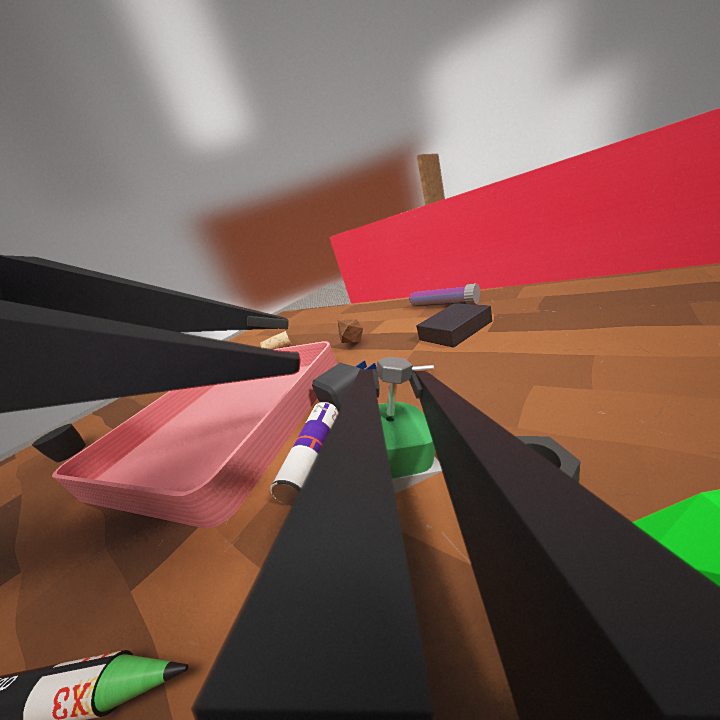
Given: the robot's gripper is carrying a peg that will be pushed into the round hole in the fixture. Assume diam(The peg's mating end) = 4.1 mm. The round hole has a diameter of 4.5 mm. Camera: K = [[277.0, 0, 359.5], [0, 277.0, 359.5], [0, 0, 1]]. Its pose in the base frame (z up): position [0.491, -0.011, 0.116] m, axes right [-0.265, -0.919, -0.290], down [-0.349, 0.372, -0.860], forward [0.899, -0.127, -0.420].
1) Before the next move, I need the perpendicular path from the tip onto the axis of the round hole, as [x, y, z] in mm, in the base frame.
[0.0, 0.1, 0.0]
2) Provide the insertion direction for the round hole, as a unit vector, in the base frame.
[0.00, 0.33, -0.94]
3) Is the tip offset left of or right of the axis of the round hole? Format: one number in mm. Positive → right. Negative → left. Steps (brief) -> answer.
Tip at [390, 415], round hole at [390, 419]
Gap along the axis ≈ 2.6 mm
Pushed straight in, it lands at [390, 419]
Its miss has a component of 0.1 px right
Scale that way ≈ 1.93 px/mm
Offset = 0.1 / 1.93 = 0.1 mm
So: 0.1
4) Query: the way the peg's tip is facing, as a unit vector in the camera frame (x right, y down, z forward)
[-0.03, 0.94, 0.35]
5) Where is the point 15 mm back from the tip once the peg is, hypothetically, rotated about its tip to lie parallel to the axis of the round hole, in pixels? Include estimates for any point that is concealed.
[392, 389]
